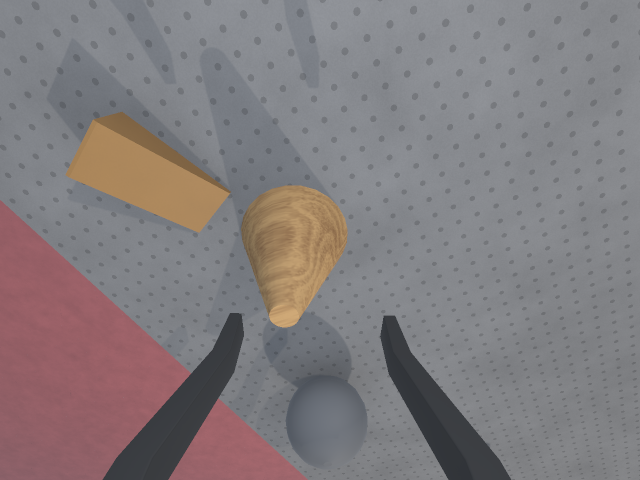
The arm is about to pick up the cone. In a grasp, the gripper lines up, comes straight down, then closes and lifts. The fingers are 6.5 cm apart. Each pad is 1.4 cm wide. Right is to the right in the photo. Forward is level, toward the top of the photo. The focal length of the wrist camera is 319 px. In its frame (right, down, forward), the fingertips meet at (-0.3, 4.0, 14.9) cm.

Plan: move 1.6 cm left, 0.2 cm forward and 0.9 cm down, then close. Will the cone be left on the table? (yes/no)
no
